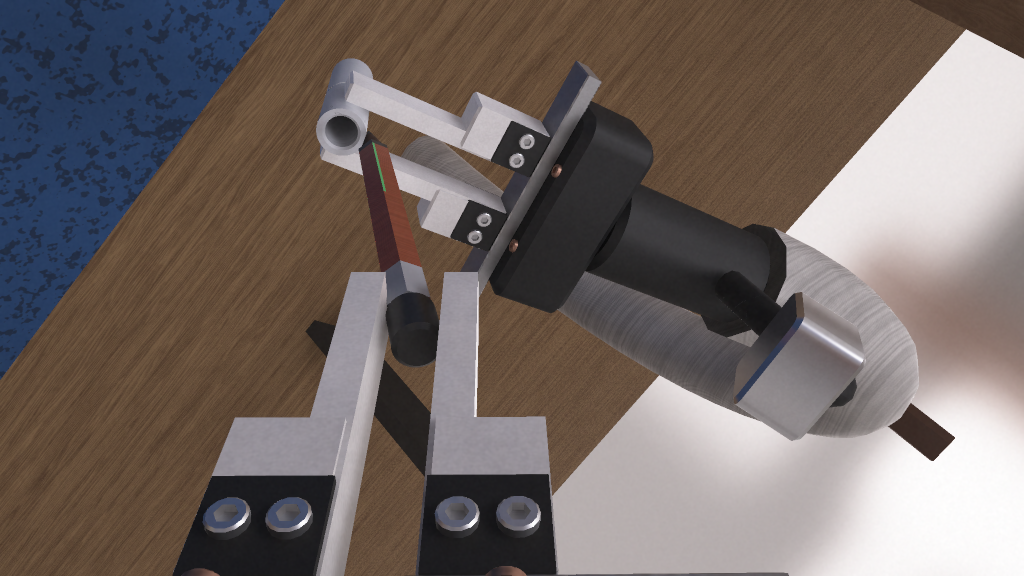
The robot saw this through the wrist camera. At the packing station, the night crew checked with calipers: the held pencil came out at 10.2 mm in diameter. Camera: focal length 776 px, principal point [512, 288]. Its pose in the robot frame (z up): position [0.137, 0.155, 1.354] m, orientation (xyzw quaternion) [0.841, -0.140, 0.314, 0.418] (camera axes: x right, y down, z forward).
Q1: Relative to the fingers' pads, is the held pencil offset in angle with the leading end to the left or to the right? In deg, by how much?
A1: 12° left

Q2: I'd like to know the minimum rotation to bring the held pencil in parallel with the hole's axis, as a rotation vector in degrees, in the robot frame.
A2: [1, -6, 3]

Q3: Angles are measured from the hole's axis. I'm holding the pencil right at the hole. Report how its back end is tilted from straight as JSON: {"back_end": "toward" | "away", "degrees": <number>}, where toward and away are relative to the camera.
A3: {"back_end": "toward", "degrees": 4}

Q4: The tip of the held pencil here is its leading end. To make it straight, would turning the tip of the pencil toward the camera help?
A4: Yes

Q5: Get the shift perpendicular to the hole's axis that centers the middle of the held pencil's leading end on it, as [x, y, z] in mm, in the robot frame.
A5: [-7.5, 0.4, -5.2]

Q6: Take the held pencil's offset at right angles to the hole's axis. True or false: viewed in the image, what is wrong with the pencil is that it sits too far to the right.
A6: True

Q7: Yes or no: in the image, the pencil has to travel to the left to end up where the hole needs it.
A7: Yes

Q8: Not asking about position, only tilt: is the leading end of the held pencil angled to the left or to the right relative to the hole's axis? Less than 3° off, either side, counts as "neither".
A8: Left

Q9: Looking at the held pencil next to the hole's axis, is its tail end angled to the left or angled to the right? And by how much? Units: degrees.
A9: 6° right

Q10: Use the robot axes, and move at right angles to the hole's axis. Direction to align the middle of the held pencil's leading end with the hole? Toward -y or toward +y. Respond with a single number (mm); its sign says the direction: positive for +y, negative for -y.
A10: 0
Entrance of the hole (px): [341, 132]
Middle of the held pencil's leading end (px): [368, 132]
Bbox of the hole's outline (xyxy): [324, 116, 357, 147]
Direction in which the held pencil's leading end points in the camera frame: [-0.23, -0.47, 0.85]

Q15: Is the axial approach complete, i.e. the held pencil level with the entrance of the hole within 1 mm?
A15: Yes
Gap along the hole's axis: 0 mm
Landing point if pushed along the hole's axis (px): [368, 132]
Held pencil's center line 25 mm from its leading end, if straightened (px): [365, 160]
